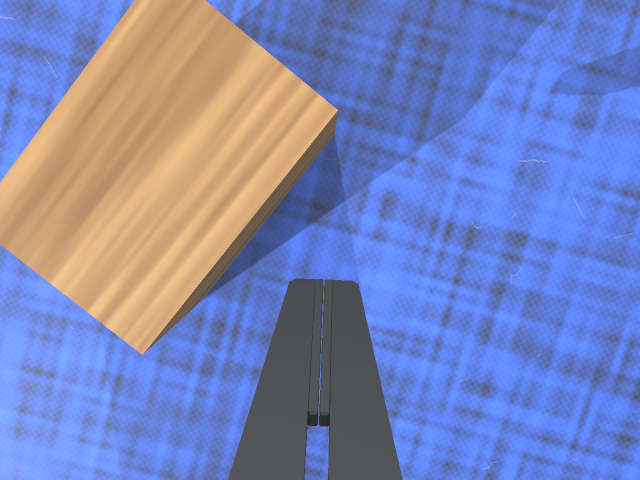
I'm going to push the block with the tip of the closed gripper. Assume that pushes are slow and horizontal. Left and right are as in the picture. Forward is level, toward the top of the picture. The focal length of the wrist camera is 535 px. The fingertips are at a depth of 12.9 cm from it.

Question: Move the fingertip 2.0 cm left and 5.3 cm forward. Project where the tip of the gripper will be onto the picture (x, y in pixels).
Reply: (236, 60)

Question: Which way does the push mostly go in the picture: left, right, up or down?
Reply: up

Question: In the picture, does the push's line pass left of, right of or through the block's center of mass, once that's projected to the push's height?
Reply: Right of it

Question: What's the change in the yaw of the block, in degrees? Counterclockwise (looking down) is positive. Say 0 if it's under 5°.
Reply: 39

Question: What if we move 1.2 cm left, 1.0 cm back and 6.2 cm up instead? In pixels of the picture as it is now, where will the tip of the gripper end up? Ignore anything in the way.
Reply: (223, 451)

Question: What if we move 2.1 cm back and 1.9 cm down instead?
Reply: (324, 344)

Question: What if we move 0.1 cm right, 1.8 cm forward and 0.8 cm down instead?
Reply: (329, 208)
